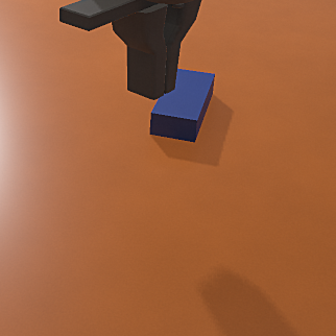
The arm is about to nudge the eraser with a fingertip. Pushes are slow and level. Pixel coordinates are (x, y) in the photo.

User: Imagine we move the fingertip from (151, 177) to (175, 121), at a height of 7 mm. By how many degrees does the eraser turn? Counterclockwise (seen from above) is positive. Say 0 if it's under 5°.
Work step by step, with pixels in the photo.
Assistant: In the photo, it goes mostly up.
The center of mass is at (183, 102).
The push's line passes through the center of mass.
Pushing up, through the center of mass, slides it with almost no turn.
Answer: 0
